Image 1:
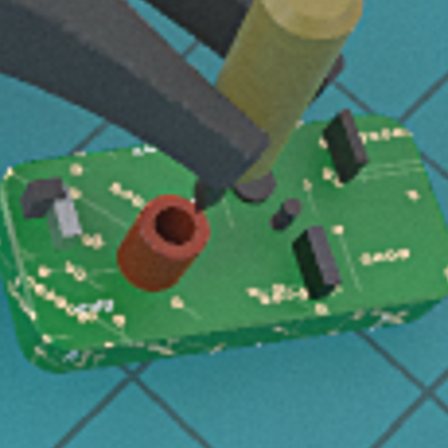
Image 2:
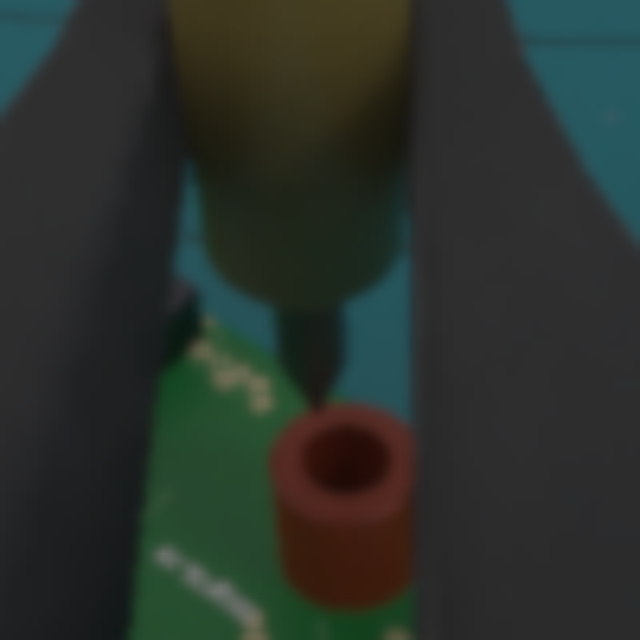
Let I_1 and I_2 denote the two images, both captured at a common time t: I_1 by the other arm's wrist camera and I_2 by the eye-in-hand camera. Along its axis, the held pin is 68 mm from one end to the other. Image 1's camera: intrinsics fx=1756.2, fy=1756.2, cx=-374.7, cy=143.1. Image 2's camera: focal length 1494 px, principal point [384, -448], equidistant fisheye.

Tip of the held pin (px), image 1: [197, 211]
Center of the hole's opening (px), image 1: [174, 225]
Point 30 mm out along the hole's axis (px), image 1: [227, 150]
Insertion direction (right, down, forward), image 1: [0.01, 0.43, 0.90]
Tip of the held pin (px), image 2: [316, 410]
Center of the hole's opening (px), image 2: [346, 459]
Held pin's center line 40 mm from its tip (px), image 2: [292, 53]
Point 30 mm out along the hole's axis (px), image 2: [338, 211]
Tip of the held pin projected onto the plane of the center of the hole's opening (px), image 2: [318, 444]
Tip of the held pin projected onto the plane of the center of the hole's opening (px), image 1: [189, 222]
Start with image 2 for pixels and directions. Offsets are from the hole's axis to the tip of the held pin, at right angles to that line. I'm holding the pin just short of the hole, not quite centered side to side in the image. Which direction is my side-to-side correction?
Rightward.
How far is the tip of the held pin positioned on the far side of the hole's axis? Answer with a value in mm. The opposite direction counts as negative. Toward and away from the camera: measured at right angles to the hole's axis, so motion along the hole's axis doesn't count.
+2
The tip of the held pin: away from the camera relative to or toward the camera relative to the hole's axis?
Away
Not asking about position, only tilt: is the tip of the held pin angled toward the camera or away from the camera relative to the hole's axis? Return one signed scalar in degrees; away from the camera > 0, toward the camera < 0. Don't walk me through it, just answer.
+4
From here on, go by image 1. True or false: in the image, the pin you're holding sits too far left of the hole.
False
